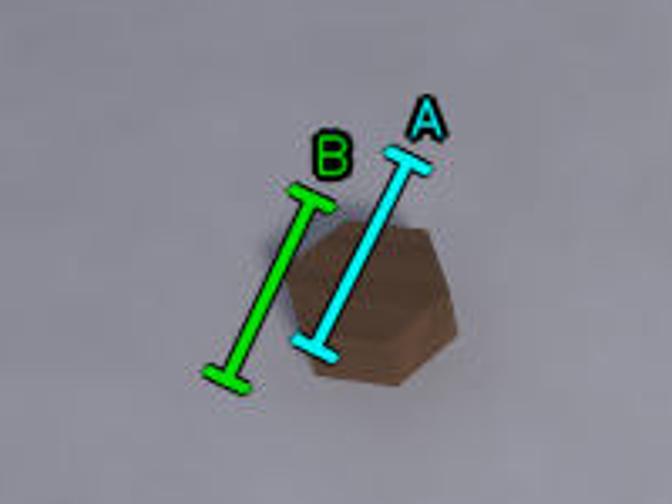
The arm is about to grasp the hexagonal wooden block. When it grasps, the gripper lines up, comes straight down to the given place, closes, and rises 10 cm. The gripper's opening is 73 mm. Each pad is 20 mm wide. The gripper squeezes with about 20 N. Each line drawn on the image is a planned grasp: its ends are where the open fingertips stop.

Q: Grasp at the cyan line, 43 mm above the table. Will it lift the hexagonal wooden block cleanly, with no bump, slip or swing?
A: No
